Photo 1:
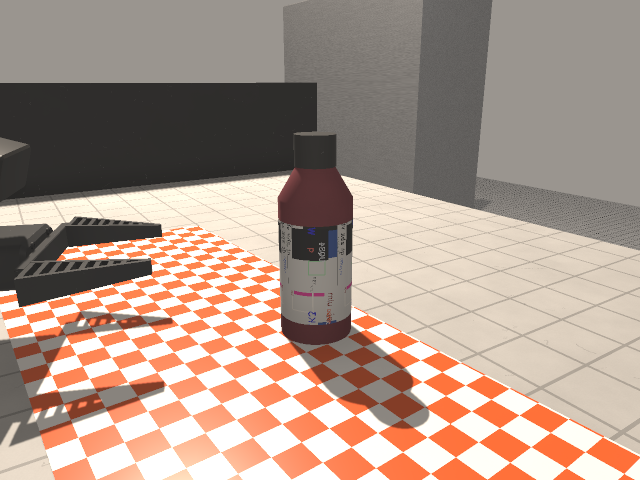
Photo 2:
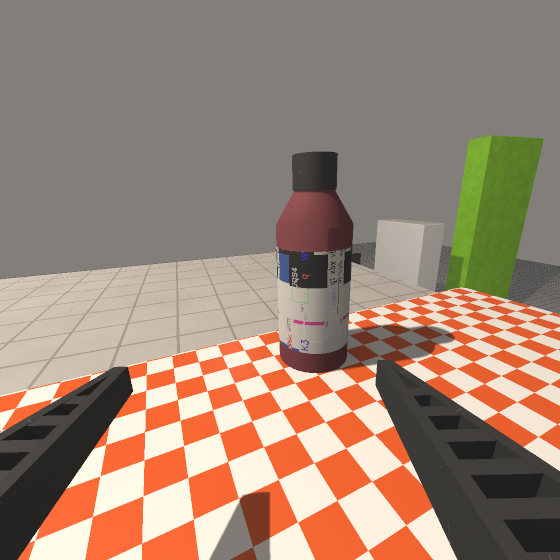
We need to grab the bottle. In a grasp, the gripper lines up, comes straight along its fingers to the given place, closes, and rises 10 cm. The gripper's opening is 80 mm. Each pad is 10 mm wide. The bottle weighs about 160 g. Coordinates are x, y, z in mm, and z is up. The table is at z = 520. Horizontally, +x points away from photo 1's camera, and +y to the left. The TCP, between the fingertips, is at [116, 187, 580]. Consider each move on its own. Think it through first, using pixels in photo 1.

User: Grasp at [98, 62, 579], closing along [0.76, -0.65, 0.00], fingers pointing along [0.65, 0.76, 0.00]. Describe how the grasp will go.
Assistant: Open fingertips: [293, 271] and [368, 241]
Their height above the table: 59 mm
Way in: clear.
The fingers overlap it by 9 mm from their tips.
They meet a corner or a slope.
That's too steep for friction to hold.
Answer: It slips out as the fingers close.

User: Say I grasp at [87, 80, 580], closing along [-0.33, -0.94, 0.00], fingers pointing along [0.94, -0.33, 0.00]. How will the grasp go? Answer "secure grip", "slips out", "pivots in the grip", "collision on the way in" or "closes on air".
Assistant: Open fingertips: [251, 254] and [366, 267]
Their height above the table: 60 mm
Way in: clear.
The fingers overlap it by 3 mm from their tips.
They meet a corner or a slope.
That's too steep for friction to hold.
Answer: slips out

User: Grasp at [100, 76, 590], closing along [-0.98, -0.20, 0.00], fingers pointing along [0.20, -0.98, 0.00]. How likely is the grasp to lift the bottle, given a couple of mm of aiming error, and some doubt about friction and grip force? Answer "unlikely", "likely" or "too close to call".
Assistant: Open fingertips: [303, 223] and [325, 258]
Their height above the table: 70 mm
Way in: clear.
The fingers overlap it by 22 mm from their tips.
Width at the pads: 49 mm
Once gripped, the pads press on it about 10° from head-on.
Weight: about 160 g
Center of mass: [315, 250]
The pads can hold that.
Answer: likely

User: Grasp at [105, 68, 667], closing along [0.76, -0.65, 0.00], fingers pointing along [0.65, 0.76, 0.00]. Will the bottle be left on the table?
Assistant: Open fingertips: [280, 125] and [361, 118]
Their height above the table: 147 mm
Way in: clear.
Between the pads: nothing. They close 3 mm to the side of it.
Answer: Yes.

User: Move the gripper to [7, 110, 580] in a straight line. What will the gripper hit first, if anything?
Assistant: Path of the gripper's tip: [157, 246] to [243, 313]
Height above the table: 60 mm to 60 mm
Nothing is in the way.
Answer: Nothing
